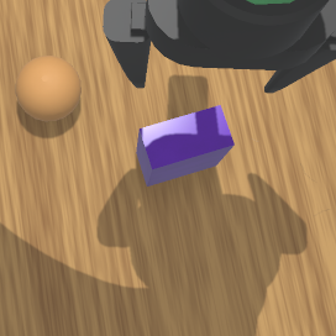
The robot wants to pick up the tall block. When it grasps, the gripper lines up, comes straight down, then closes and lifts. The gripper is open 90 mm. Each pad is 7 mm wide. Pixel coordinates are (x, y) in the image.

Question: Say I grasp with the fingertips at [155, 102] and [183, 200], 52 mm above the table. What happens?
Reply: It's held firmly, and lifts cleanly.
